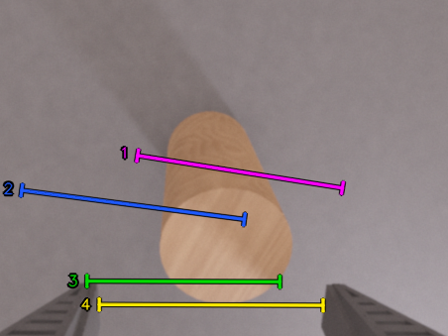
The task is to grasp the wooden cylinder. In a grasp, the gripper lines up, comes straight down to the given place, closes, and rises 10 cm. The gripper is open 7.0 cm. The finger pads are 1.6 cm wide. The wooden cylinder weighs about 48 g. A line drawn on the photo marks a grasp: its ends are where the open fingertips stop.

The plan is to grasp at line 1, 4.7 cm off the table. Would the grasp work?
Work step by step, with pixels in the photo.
Open fingertips: [137, 155] and [342, 188]
Way in: clear.
The fingers overlap it by 3.3 cm from their tips.
Width at the pads: 3.4 cm
Once gripped, the pads press on it about 10° from head-on.
Weight: about 48 g
Center of mass: [215, 188], 1.2 cm horizontally from the middle of where it's gripped
The pads can hold that.
Answer: Yes.
